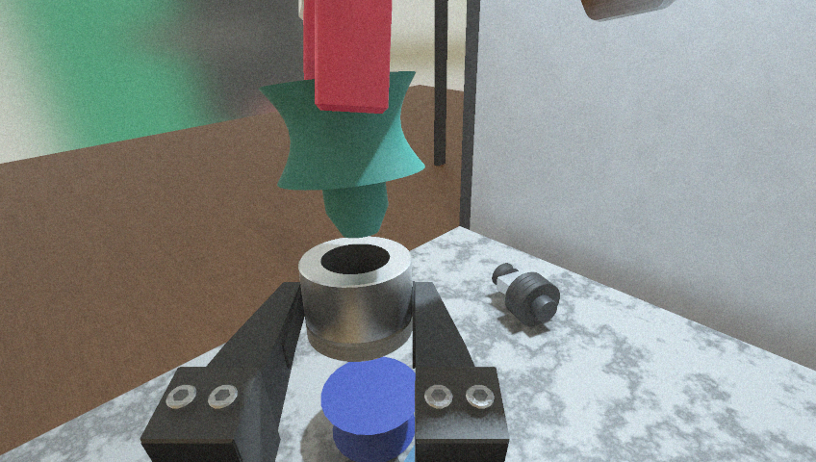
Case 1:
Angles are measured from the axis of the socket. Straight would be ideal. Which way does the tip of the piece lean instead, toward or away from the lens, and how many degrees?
Toward the lens, 7°

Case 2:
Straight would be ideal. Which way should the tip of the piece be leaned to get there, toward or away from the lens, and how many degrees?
Away from the lens, 7°

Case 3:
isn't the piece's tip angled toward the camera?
yes

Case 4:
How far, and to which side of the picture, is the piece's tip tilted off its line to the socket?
4° to the right

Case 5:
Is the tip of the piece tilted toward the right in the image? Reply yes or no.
yes

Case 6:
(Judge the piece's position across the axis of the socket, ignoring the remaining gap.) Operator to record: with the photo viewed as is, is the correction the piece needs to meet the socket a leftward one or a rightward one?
Leftward

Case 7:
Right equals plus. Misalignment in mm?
2.0 mm

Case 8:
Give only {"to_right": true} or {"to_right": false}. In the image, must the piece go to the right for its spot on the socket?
{"to_right": false}
